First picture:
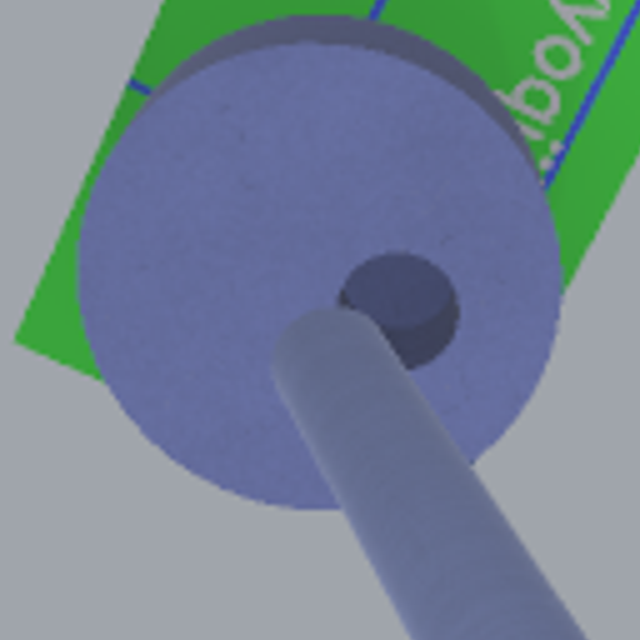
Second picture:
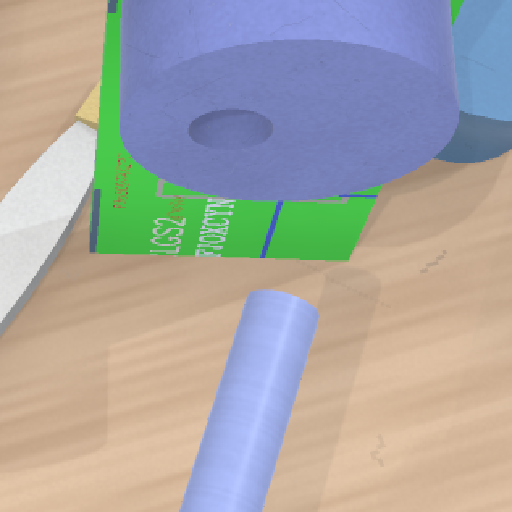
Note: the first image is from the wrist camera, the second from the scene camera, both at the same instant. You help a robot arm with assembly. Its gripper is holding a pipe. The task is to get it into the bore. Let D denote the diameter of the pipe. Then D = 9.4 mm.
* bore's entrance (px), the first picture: [398, 312]
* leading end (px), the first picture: [329, 361]
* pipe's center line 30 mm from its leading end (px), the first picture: [437, 540]
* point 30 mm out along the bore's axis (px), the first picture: [397, 420]
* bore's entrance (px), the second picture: [230, 130]
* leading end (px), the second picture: [283, 307]
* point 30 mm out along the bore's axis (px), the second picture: [234, 342]
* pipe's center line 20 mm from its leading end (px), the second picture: [238, 453]
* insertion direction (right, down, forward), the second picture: [0.04, -0.91, 0.42]
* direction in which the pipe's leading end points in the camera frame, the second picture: [0.33, -0.86, 0.38]
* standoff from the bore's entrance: 25 mm
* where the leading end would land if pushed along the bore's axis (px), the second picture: [277, 133]
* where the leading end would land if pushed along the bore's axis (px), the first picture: [338, 278]

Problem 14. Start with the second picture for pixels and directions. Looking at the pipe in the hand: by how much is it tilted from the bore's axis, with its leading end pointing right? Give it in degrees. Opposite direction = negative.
17

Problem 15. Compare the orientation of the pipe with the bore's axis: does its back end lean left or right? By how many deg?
left, 17 degrees

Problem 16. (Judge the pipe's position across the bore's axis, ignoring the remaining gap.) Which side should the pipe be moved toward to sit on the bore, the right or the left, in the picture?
left

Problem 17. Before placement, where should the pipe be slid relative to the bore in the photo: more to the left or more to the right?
It should be slid more to the left.

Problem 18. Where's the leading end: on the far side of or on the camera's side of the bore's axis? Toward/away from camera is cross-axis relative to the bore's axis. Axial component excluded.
far side

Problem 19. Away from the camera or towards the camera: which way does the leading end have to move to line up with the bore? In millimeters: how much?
towards, 1 mm
